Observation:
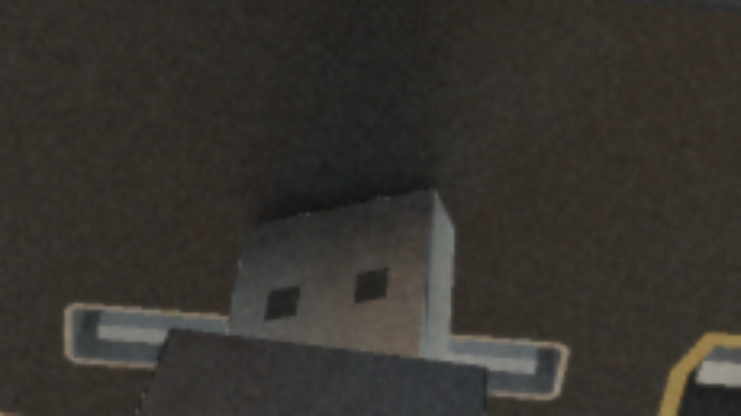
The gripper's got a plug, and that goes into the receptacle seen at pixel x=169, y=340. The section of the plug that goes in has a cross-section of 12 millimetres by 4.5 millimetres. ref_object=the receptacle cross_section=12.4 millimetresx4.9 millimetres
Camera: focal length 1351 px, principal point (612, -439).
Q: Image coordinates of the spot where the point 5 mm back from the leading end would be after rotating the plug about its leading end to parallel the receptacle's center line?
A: (338, 301)
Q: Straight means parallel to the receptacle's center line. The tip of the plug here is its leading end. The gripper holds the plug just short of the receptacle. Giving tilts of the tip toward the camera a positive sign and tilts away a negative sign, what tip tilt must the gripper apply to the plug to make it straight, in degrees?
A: -4°
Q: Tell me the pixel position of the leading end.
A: (351, 226)
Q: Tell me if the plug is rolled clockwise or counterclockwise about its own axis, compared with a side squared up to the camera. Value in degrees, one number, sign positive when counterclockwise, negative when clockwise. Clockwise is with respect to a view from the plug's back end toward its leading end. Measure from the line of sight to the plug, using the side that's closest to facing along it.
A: 23
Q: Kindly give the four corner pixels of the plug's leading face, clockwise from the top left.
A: (244, 223), (434, 184), (456, 229), (270, 267)
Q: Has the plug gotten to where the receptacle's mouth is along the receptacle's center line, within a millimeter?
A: yes
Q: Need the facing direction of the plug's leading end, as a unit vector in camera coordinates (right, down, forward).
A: [-0.06, -0.49, 0.87]
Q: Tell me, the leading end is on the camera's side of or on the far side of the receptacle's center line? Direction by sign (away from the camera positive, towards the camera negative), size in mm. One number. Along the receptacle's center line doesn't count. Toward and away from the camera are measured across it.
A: -13
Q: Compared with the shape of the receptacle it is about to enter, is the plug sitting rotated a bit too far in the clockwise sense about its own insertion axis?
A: No
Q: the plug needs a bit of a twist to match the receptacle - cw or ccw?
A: cw
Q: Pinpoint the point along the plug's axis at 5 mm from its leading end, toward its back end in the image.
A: (341, 305)
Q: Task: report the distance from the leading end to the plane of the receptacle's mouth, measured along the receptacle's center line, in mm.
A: 0
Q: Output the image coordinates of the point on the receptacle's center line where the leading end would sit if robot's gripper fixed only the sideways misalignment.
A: (168, 345)
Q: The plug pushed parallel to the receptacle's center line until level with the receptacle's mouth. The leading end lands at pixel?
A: (351, 222)
